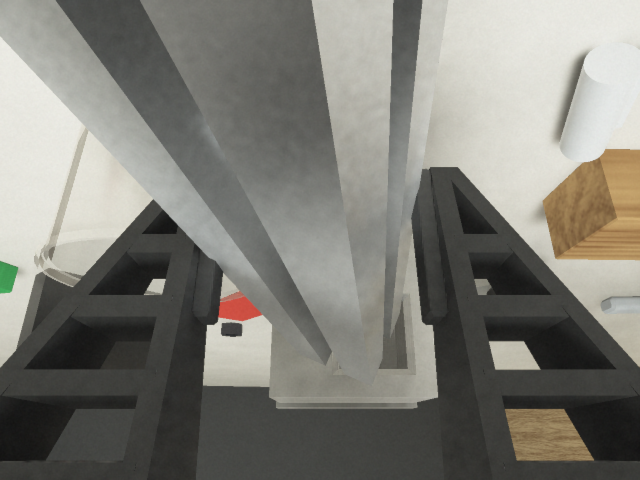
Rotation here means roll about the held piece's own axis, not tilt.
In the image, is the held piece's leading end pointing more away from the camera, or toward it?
away
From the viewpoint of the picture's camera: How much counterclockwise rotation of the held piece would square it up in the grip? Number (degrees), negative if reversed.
24
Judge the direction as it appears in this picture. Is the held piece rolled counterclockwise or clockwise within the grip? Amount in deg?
clockwise, 24°
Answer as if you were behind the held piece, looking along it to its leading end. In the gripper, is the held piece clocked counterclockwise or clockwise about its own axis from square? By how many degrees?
clockwise, 24°
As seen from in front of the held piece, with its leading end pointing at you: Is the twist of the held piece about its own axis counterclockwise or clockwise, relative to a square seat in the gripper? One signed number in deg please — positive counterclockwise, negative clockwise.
24
